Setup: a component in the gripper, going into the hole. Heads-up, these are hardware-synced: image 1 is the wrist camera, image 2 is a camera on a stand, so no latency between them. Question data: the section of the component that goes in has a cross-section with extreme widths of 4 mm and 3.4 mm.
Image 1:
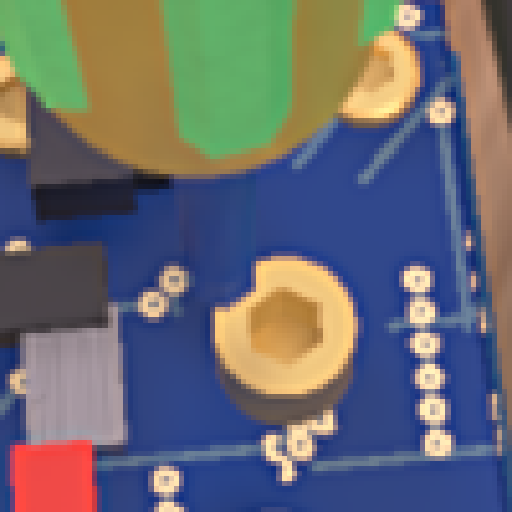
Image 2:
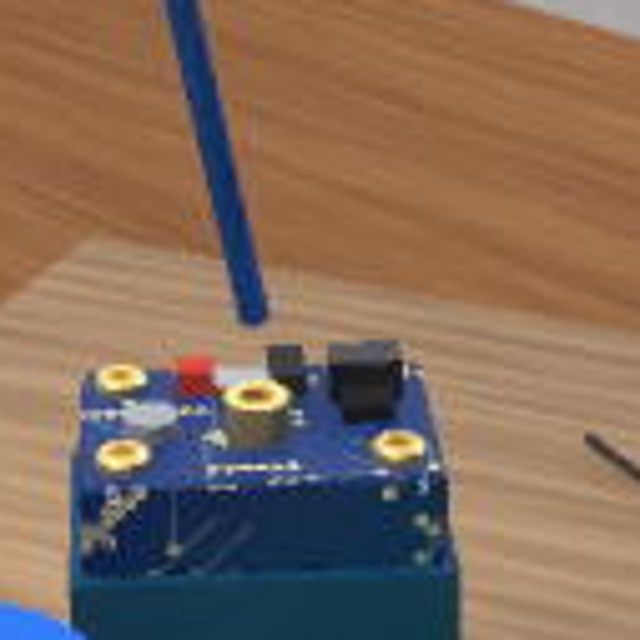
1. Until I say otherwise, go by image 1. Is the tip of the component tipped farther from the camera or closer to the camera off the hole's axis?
farther
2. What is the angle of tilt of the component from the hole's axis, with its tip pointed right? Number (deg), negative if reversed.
0
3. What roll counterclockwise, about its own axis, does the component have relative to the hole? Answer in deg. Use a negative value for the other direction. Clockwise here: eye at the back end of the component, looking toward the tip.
0
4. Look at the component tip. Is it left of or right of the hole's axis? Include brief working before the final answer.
Tip at (223, 276), hole at (284, 326)
Gap along the axis ≈ 8.8 mm
Pushed straight in, it lands at (226, 328)
Its miss has a component of 58.3 px left
Scale that way ≈ 17.19 px/mm
Offset = 58.3 / 17.19 = 3.4 mm
So: left
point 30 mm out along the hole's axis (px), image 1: (280, 124)
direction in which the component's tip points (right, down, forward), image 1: [-0.01, 0.37, 0.93]
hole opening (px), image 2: (256, 395)
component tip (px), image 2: (255, 321)
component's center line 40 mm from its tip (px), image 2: (188, 30)
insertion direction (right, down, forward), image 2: [0.01, 0.92, 0.38]
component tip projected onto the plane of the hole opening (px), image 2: (256, 383)
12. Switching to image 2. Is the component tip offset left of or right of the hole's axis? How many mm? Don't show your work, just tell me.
0.0 mm
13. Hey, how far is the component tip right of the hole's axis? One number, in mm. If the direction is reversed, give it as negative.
0.0
